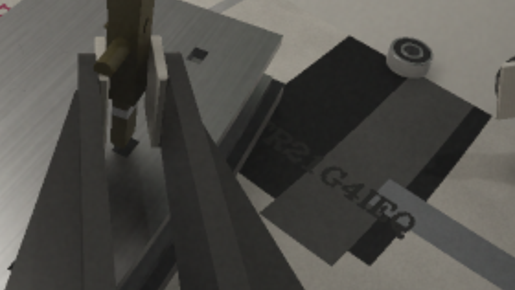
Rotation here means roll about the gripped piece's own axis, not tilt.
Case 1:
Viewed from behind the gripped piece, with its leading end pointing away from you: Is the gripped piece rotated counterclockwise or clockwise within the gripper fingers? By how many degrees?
clockwise, 28°

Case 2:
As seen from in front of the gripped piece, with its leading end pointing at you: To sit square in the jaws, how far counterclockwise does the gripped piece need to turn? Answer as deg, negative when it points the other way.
-28
